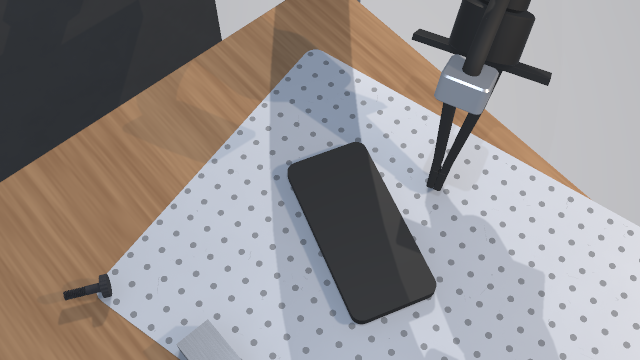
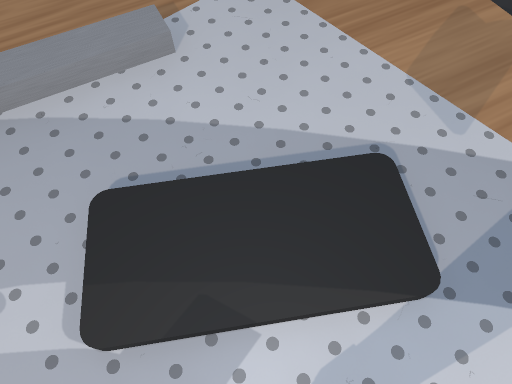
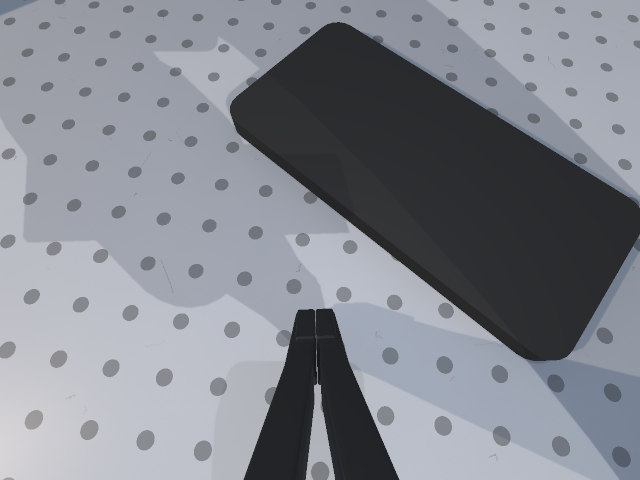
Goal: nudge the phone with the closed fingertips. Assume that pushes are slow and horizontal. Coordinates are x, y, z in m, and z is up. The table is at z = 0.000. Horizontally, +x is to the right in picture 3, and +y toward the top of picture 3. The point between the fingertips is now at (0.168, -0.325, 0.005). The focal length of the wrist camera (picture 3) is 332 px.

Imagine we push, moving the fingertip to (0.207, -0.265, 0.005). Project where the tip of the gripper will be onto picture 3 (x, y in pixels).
(411, 178)

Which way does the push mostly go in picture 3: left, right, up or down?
up

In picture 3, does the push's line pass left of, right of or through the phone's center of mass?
Through it

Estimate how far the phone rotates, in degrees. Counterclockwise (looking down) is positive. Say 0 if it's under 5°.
0

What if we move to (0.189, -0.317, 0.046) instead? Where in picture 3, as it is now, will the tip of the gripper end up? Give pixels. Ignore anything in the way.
(402, 278)

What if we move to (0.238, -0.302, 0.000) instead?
(497, 268)

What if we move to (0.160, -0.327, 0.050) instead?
(277, 318)

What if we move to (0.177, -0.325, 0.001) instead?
(340, 331)
